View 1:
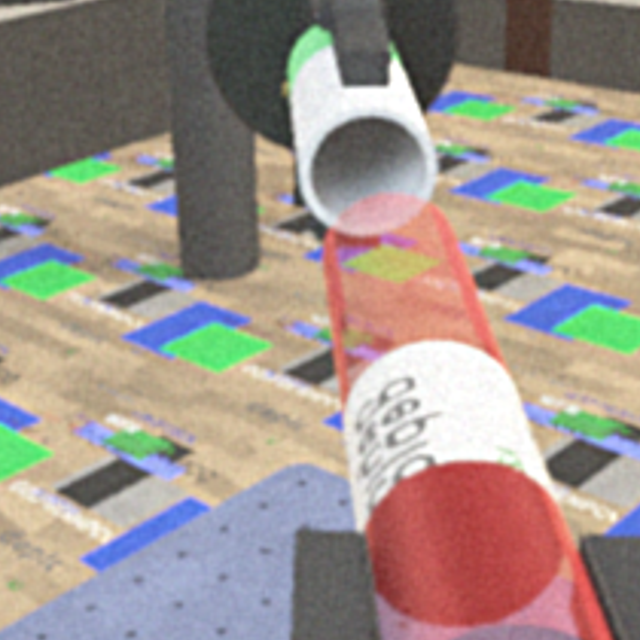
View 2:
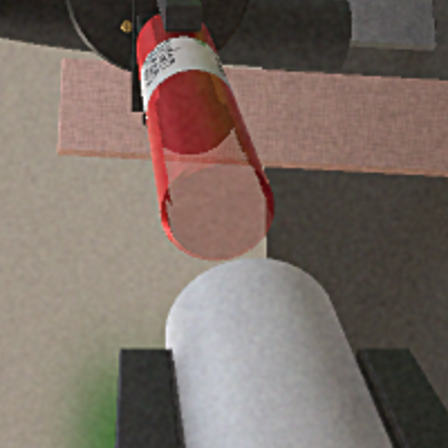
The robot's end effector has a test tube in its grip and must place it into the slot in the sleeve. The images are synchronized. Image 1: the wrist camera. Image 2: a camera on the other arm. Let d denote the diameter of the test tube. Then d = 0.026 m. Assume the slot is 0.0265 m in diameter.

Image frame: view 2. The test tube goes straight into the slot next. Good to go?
Yes. It's lined up and straight, so slide it straight in.

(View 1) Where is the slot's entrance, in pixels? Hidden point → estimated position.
(368, 172)

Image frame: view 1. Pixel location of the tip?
(389, 254)

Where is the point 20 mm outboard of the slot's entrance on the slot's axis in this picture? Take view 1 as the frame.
(376, 202)

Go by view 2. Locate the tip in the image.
(218, 212)

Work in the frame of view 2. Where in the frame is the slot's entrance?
(250, 332)

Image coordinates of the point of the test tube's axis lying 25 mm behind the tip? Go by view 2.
(206, 168)

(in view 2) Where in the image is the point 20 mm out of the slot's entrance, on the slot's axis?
(235, 276)

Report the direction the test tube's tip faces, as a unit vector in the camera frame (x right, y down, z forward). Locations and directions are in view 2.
[0.00, 0.43, -0.90]

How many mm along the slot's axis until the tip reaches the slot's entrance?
48.7 mm

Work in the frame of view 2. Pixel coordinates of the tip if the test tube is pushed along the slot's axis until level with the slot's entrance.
(250, 332)

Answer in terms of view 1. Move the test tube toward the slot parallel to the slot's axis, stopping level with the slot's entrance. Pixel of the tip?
(368, 172)
